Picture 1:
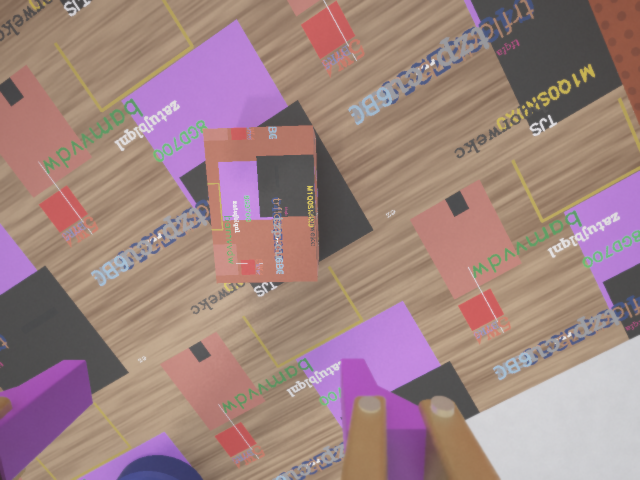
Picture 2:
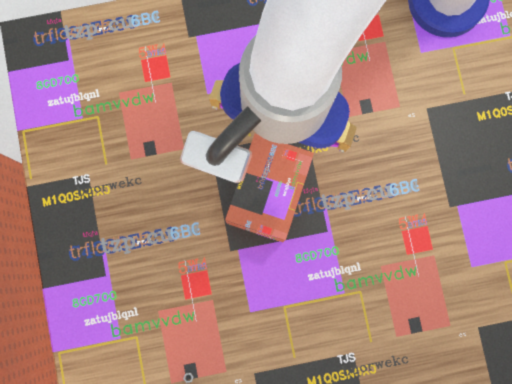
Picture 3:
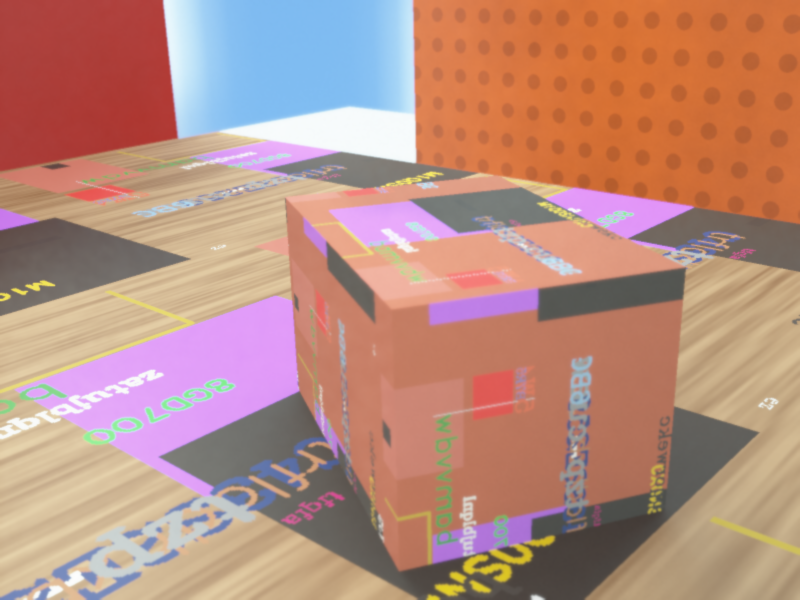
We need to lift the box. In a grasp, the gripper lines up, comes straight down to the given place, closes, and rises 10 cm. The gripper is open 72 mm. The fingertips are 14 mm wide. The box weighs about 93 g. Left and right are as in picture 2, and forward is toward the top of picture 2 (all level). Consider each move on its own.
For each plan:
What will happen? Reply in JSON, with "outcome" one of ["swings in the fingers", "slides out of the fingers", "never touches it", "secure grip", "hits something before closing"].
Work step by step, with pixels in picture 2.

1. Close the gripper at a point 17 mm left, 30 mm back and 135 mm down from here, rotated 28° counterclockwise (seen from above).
Open fingertips: (226, 185) and (293, 174)
Their height above the table: 41 mm
Way in: a finger hits the box at (293, 165).
Answer: {"outcome": "hits something before closing"}

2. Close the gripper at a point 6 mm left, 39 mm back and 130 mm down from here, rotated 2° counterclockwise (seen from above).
Open fingertips: (237, 178) and (302, 198)
Their height above the table: 46 mm
Way in: clear.
The fingers overlap it by 14 mm from their tips.
Width at the pads: 64 mm
Once gripped, the pads press on it head-on.
Weight: about 93 g
Center of mass: (269, 189), 2 mm horizontally from the middle of where it's gripped
The pads can hold that.
Answer: {"outcome": "secure grip"}

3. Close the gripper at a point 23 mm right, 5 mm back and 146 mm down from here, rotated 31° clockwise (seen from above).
Open fingertips: (274, 133) and (317, 183)
Their height above the table: 30 mm
Way in: clear.
The fingers overlap it by 30 mm from their tips.
They meet a corner or a slope.
That's too steep for friction to hold.
Answer: {"outcome": "slides out of the fingers"}

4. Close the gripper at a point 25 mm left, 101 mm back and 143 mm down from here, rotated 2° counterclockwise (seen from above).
Open fingertips: (219, 236) and (284, 256)
Their height above the table: 33 mm
Way in: clear.
Between the pads: nothing. They close 9 mm to the side of it.
Answer: {"outcome": "never touches it"}

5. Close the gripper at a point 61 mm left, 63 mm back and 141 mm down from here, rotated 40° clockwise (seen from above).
Open fingertips: (201, 182) and (235, 239)
Their height above the table: 35 mm
Way in: clear.
The fingers overlap it by 25 mm from their tips.
They meet a corner or a slope.
That's too steep for friction to hold.
Answer: {"outcome": "slides out of the fingers"}

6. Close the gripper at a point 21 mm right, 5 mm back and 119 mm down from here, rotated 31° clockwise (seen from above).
Open fingertips: (274, 128) and (318, 180)
Their height above the table: 57 mm
Way in: clear.
The fingers overlap it by 2 mm from their tips.
They meet a corner or a slope.
That's too steep for friction to hold.
Answer: {"outcome": "slides out of the fingers"}

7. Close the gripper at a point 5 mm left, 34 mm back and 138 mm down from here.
Open fingertips: (239, 173) and (302, 194)
Their height above the table: 37 mm
Way in: clear.
The fingers overlap it by 22 mm from their tips.
Width at the pads: 65 mm
Once gripped, the pads press on it head-on.
Weight: about 93 g
Center of mass: (269, 189), 6 mm horizontally from the middle of where it's gripped
The pads can hold that.
Answer: {"outcome": "secure grip"}

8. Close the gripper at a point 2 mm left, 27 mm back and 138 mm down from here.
Open fingertips: (241, 166) and (305, 188)
Their height above the table: 38 mm
Way in: clear.
The fingers overlap it by 21 mm from their tips.
Width at the pads: 65 mm
Once gripped, the pads press on it head-on.
Weight: about 93 g
Center of mass: (269, 189), 13 mm horizontally from the middle of where it's gripped
The pads can hold that.
Answer: {"outcome": "secure grip"}
